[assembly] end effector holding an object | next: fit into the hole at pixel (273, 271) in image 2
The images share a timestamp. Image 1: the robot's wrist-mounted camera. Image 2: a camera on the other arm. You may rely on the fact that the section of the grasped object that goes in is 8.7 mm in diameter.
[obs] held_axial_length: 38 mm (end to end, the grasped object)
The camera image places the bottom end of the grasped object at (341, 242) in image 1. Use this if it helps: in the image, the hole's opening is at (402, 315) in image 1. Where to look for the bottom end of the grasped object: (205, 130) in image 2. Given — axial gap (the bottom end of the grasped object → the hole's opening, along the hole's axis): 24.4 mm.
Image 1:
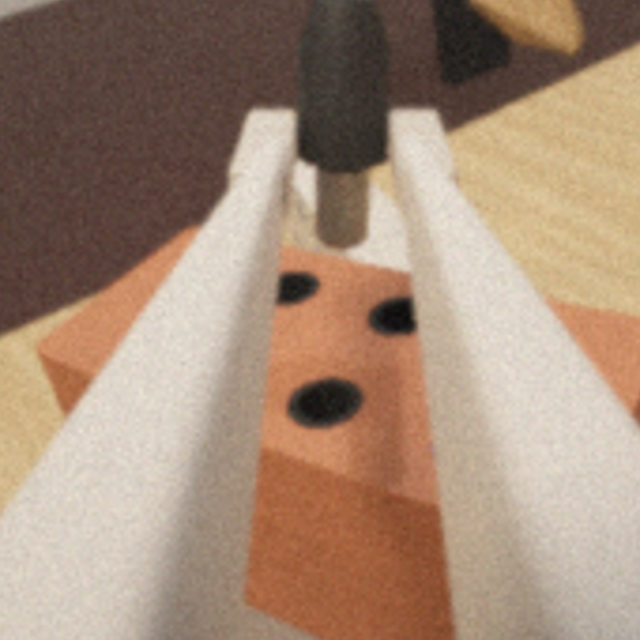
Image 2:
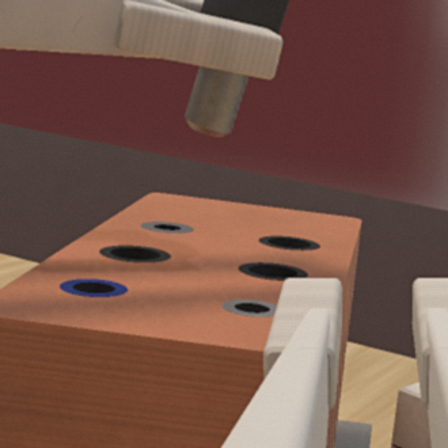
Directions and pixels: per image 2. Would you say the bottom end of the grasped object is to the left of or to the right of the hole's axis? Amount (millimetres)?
Left, 14.4 mm
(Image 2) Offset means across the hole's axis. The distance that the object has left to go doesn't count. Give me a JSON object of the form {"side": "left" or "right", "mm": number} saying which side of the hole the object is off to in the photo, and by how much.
{"side": "left", "mm": 14.4}
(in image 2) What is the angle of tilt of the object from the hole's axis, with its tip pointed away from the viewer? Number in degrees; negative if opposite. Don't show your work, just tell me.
4
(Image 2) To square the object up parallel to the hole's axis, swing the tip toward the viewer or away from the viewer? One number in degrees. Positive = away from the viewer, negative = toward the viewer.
-4
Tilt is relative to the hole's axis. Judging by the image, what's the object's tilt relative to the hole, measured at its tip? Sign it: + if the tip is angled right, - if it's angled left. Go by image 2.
-13°
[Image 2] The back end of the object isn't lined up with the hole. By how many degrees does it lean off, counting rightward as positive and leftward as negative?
+13°
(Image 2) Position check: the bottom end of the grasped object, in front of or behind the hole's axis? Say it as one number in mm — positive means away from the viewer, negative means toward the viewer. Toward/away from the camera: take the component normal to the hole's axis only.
1.8
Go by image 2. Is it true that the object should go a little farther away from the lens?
No
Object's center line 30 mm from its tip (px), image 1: (344, 54)
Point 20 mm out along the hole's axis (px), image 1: (388, 222)
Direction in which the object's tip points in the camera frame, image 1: [-0.01, 0.97, 0.25]
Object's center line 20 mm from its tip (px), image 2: (239, 22)
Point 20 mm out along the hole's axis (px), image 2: (283, 165)
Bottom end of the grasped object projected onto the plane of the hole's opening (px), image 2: (196, 262)
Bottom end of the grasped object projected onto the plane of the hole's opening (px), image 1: (362, 362)
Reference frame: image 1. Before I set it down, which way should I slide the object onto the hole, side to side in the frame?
Right
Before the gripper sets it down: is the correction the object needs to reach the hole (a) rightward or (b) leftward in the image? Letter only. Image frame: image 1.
a
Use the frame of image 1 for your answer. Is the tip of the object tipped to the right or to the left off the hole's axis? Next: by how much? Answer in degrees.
Left, 10 degrees
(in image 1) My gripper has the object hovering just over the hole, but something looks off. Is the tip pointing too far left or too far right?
Too far left.
